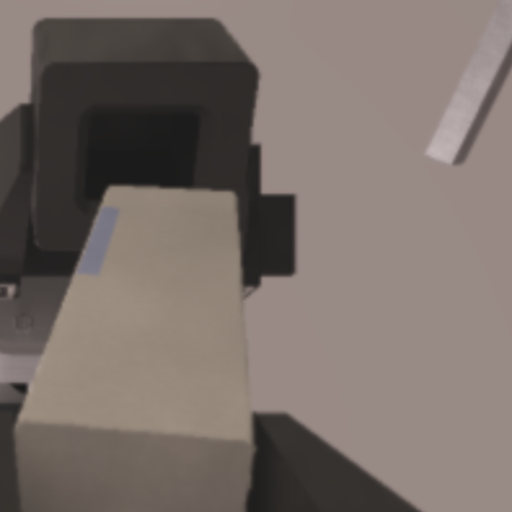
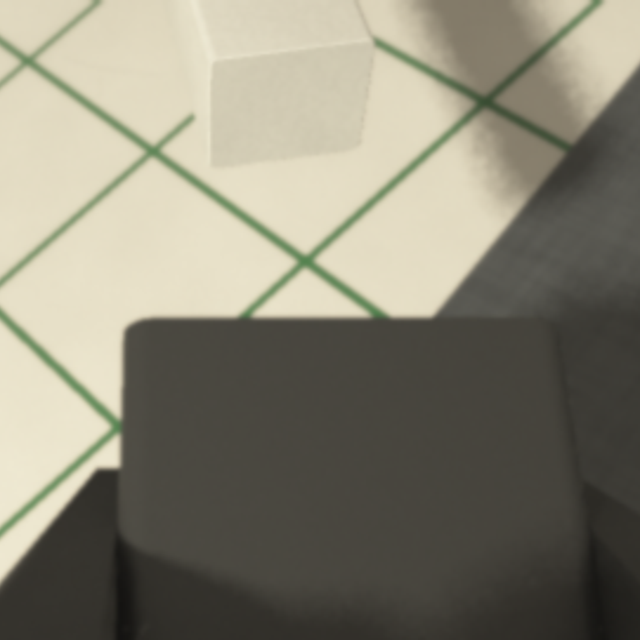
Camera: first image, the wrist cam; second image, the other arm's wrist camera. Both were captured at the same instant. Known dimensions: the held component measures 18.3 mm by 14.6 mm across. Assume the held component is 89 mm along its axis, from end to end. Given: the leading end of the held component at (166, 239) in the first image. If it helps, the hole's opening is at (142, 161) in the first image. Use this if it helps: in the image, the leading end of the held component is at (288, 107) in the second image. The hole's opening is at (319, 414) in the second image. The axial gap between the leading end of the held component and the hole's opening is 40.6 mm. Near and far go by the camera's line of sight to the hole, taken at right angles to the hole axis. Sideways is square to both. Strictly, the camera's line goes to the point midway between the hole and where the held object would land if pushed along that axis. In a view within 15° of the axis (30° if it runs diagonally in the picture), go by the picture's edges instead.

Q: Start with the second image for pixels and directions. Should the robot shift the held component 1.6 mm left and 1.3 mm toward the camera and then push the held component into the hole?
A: No. That move goes the wrong way. Swing the held component's rear end 11° right and 6° toward the camera, pivoting on its tip. Shift the held component 1.6 mm right and 1.3 mm toward the camera. Then guide it straight in.

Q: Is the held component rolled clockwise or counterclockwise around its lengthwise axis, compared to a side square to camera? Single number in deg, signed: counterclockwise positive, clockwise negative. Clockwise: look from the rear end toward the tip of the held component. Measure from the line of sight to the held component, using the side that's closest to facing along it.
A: 20
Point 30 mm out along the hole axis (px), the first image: (165, 222)
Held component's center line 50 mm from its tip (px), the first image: (150, 351)
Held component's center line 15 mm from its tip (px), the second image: (260, 25)
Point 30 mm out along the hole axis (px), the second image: (306, 172)
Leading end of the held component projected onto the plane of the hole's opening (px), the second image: (303, 422)
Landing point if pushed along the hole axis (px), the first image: (135, 152)

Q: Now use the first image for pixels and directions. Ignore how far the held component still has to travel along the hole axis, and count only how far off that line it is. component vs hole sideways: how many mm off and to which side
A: 0.7 mm, left

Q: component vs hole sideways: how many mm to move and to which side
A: 0.7 mm, right
